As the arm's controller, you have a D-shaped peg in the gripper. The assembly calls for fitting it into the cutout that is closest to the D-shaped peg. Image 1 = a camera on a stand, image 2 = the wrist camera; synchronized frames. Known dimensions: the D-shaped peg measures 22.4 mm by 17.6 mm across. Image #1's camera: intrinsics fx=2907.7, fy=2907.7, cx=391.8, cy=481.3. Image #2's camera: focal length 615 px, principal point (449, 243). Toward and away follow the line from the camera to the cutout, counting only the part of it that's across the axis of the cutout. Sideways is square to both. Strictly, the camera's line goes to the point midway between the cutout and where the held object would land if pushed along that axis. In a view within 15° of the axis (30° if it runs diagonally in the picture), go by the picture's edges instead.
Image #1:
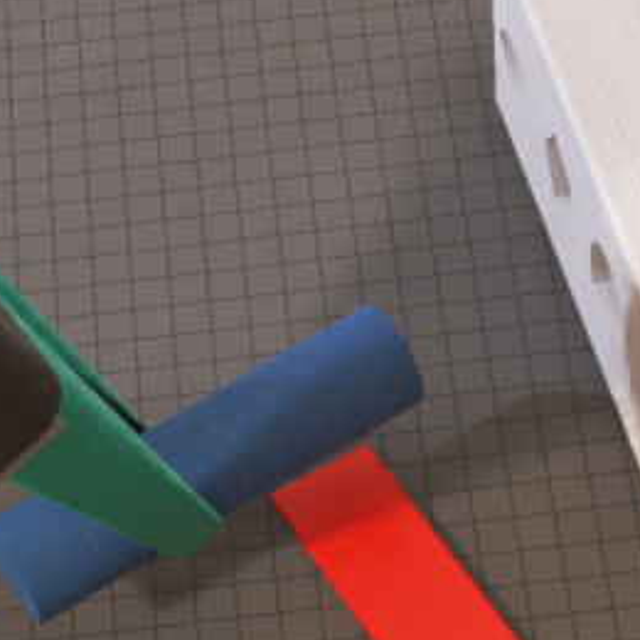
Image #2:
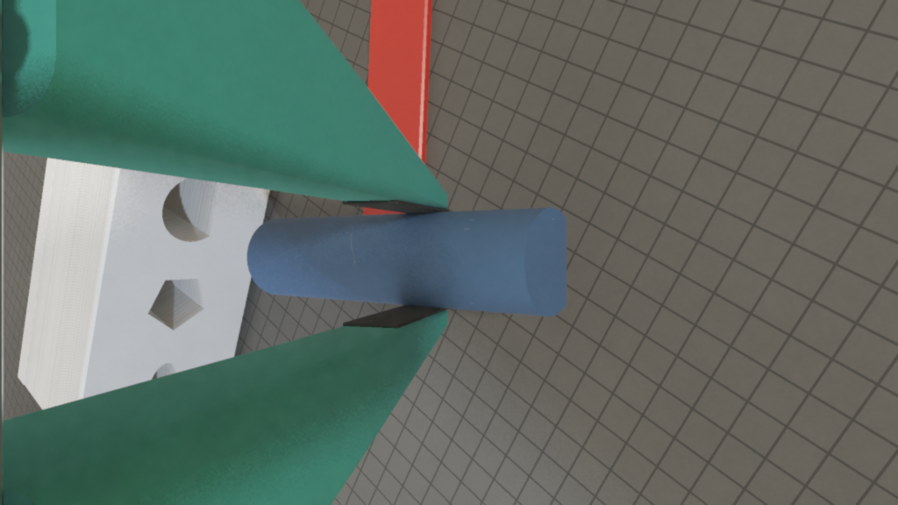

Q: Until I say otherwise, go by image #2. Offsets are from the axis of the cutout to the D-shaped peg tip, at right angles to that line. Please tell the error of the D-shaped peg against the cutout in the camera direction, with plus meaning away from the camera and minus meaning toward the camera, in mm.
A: +1.8 mm

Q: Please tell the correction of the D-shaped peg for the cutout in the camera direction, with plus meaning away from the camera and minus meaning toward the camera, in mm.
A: -1.8 mm

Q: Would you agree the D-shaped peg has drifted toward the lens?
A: No

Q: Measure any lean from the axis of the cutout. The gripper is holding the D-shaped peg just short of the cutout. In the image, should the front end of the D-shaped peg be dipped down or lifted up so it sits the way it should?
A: up

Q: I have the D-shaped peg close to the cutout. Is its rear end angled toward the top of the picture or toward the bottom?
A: Top

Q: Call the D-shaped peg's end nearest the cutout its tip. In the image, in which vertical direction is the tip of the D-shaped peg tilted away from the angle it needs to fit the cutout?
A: Down
